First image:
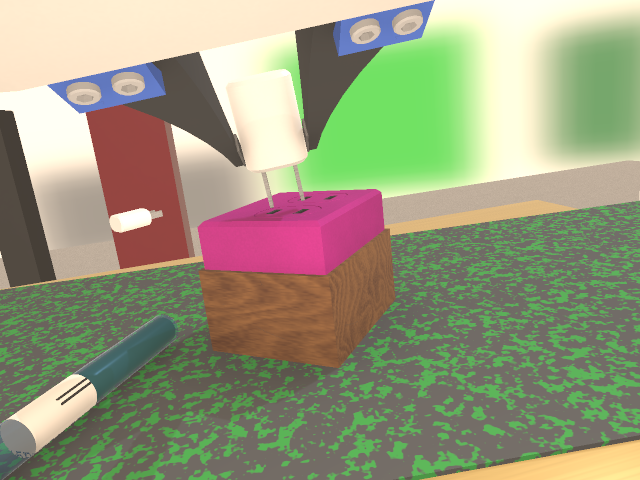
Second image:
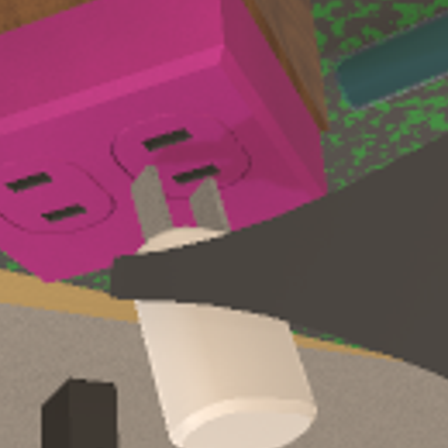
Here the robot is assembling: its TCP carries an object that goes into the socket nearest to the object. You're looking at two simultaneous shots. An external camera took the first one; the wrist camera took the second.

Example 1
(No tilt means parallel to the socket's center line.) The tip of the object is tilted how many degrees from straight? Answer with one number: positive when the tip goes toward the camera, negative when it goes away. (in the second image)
-4.2°

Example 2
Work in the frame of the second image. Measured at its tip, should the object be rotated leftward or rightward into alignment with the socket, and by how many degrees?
Rightward, 10.3°

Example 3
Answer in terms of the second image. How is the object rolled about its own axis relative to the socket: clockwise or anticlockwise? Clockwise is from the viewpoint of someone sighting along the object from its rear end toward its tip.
Anticlockwise

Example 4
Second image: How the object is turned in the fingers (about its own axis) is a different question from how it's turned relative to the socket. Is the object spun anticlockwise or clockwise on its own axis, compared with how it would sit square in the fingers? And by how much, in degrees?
0.0 degrees
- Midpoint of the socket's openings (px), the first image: (287,211)
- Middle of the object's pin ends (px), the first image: (287,202)
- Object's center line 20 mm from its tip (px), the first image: (275,154)
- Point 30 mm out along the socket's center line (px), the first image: (277,135)
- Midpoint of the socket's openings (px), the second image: (181,157)
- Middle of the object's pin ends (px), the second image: (172,181)
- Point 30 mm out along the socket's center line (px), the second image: (193,310)
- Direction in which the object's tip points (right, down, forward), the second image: [-0.25, -0.83, 0.50]
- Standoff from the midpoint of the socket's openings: 3.3 mm
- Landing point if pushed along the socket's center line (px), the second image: (171,165)
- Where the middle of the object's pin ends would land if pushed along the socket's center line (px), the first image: (288,210)

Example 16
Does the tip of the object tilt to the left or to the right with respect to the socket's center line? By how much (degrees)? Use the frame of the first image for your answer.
5.7 degrees right

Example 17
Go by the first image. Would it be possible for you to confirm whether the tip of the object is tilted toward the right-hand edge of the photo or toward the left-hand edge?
It is tilted toward the right-hand edge.

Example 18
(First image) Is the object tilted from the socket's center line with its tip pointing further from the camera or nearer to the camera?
Further

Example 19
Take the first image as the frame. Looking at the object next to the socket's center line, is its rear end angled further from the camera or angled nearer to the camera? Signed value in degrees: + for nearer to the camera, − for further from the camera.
+9.5

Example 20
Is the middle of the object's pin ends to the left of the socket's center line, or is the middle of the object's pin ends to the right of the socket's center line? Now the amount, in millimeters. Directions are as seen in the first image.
0.3 mm right
